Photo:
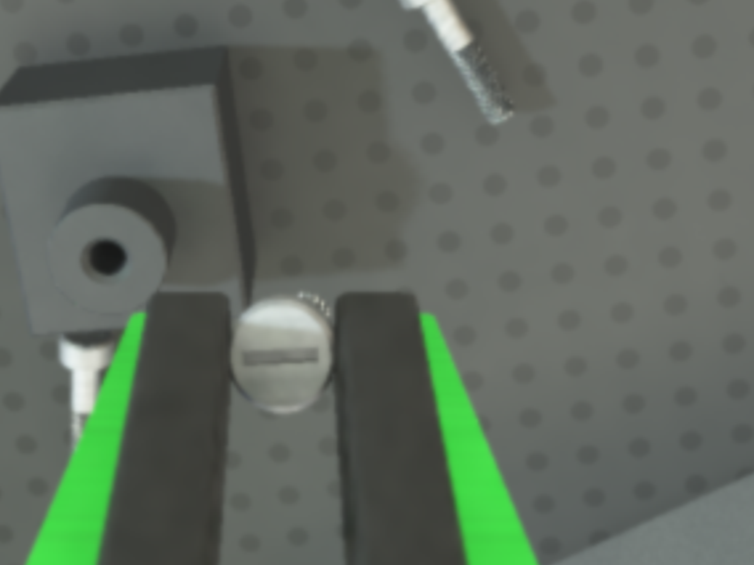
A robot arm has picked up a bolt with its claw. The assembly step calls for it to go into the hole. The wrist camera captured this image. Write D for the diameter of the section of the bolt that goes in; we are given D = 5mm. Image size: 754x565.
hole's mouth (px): [106, 261]
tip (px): [307, 315]
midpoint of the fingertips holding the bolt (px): [282, 343]
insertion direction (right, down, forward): [0.04, -0.28, 0.96]
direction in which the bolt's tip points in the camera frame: [0.10, 0.10, 0.99]

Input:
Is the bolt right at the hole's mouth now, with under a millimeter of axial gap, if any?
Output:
no
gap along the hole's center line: 43.6 mm
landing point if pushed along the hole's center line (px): [313, 162]
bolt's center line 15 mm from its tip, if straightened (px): [303, 393]

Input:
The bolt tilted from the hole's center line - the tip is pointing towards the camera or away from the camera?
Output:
away

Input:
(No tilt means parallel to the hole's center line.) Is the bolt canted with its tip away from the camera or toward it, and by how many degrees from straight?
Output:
Tip away from the camera, 21°

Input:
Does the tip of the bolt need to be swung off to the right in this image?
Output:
No.

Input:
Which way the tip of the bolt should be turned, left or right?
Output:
It should be turned to the left.

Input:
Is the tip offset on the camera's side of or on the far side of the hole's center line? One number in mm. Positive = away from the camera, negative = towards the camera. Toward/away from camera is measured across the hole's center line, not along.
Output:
-22.5

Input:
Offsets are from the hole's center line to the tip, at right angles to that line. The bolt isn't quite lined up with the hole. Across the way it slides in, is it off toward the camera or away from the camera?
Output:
toward
